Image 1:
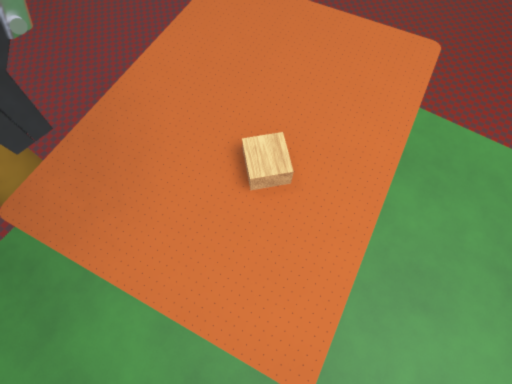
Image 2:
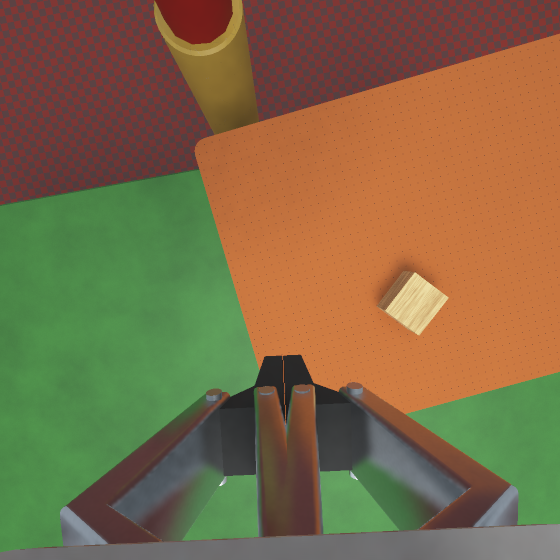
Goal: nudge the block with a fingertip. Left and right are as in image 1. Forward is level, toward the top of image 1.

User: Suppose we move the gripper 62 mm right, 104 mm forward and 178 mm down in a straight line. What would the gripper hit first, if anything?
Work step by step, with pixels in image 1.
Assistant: Path of the gripper's tip: [21, 127] to [230, 149]
Height above the table: 218 mm to 40 mm
Nothing is in the way.
Answer: Nothing
